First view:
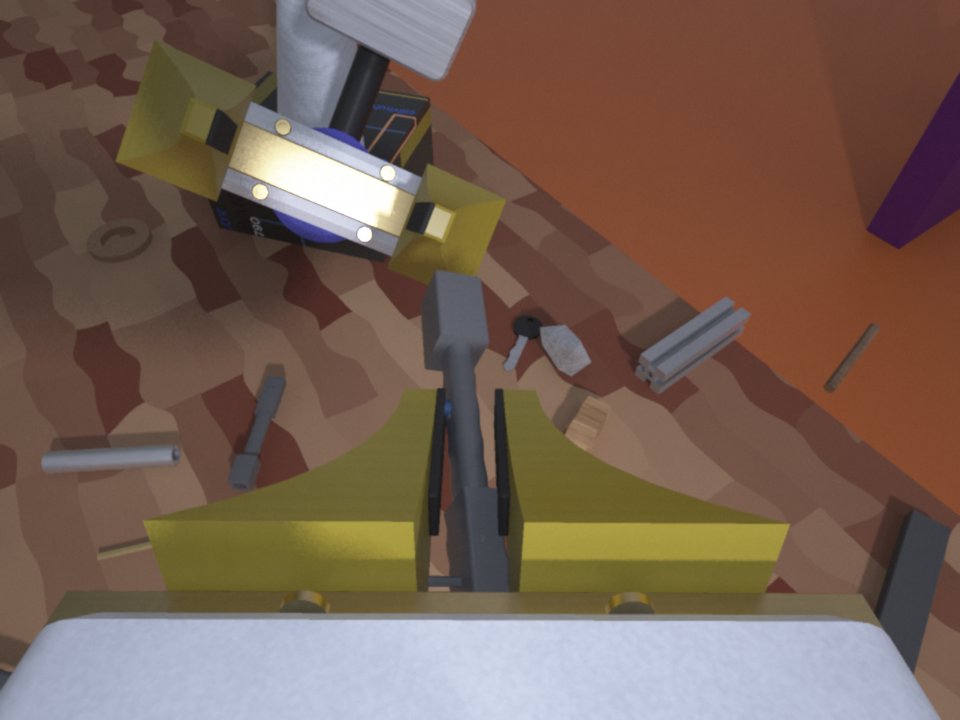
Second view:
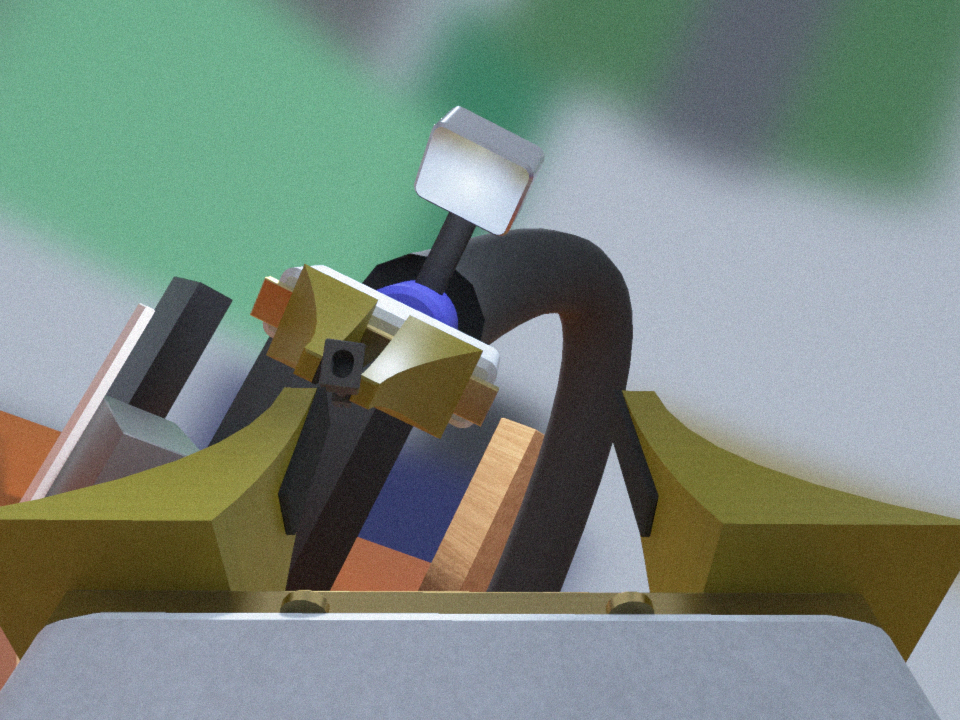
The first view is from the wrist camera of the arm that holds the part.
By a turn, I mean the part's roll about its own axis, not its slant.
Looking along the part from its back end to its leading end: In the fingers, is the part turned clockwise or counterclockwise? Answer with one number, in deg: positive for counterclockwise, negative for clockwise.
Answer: -19

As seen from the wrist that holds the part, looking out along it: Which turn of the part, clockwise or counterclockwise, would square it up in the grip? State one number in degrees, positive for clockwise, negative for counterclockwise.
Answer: -19

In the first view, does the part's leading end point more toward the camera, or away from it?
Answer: away
